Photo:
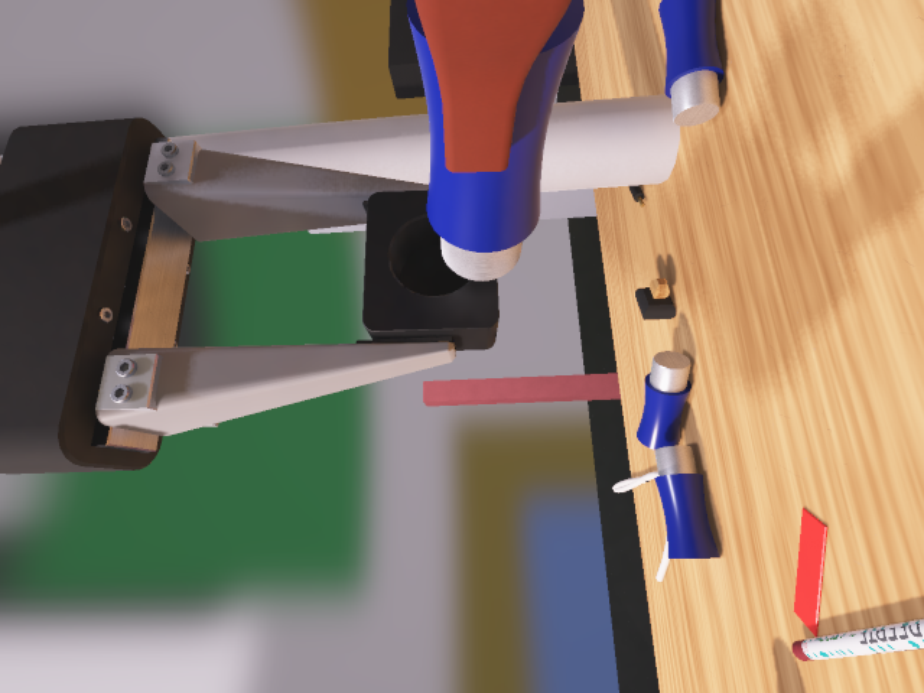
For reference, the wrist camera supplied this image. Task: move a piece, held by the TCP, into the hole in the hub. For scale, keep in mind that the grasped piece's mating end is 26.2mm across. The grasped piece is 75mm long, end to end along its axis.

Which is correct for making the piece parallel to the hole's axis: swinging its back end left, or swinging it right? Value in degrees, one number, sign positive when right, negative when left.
-1
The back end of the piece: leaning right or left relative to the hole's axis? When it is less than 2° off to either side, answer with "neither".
neither
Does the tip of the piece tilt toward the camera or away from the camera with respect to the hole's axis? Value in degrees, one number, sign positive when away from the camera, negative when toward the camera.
-7
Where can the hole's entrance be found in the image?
(434, 253)
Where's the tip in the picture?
(481, 249)
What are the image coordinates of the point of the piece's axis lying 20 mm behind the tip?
(483, 207)
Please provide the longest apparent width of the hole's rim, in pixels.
89 px
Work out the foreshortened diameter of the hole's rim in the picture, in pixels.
79 px
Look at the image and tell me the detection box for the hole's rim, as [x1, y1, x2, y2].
[390, 215, 479, 294]
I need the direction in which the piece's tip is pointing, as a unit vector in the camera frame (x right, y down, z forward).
[0.00, 0.43, 0.90]
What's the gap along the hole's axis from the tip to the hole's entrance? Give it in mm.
1.8 mm
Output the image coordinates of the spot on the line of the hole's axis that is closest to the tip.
(434, 251)
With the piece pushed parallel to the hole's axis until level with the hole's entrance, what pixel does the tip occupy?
(480, 251)
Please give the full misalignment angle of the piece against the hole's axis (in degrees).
8°
